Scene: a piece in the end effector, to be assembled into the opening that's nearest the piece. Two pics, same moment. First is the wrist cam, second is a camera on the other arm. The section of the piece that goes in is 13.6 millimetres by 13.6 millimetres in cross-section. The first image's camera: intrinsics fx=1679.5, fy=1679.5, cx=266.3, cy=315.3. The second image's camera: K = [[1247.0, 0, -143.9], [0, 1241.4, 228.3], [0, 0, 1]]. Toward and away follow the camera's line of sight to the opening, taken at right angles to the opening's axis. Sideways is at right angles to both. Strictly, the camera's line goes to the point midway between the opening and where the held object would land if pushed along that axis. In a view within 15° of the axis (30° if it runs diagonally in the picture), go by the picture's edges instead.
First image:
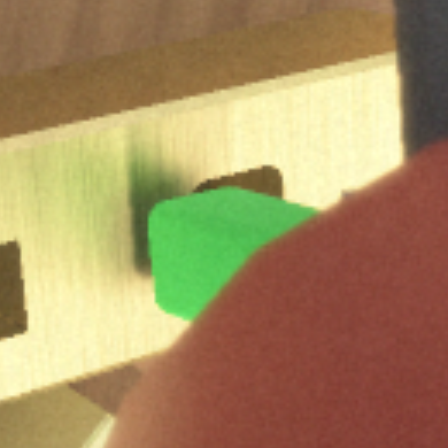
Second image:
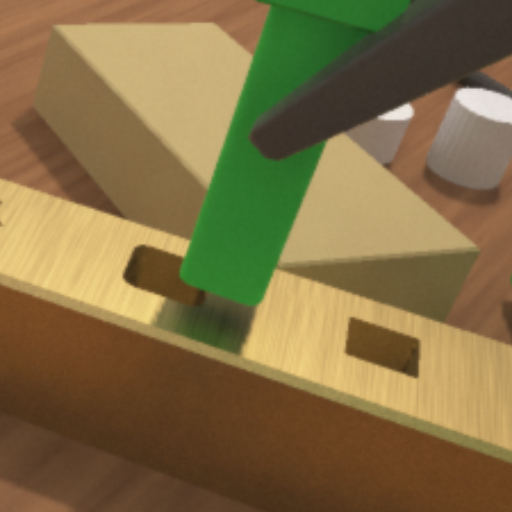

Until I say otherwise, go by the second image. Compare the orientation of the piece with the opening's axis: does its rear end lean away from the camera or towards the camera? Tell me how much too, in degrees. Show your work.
Leading end at (226, 271)
30 mm back along its center line: (282, 119)
If it were straight, that would be at (285, 112)
The difference has a component of 7.5 px towards the camera
At about 2.77 px/mm, that's 7.5 / 2.77 = 2.7 mm
Its rear end leans asin(2.7 / 30) = 5° that way, so its leading end points away from the camera
Final answer: 5° towards

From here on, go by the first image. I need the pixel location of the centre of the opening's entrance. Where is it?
(238, 226)

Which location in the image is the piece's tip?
(200, 250)

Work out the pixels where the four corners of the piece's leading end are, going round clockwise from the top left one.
(145, 204), (243, 183), (252, 292), (156, 318)

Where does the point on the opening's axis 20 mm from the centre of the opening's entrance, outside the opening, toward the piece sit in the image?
(338, 269)

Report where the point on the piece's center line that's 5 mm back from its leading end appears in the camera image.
(224, 257)

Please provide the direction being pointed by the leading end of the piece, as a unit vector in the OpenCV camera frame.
[-0.58, -0.20, 0.79]

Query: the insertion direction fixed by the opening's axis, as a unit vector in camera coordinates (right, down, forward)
[-0.58, -0.28, 0.76]

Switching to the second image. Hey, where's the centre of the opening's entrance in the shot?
(168, 274)

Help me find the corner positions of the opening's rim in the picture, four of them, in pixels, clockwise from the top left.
(136, 241), (215, 267), (202, 310), (119, 281)

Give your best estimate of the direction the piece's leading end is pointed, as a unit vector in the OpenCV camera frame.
[-0.10, 0.78, 0.62]

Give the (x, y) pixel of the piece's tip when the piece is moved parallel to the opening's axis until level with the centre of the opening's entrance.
(218, 292)

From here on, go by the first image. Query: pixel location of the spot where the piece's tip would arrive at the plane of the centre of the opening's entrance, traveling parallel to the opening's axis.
(180, 240)

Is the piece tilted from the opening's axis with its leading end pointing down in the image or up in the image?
Down

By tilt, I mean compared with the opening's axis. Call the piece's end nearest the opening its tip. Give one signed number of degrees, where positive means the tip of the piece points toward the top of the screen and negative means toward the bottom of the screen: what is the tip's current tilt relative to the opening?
-4
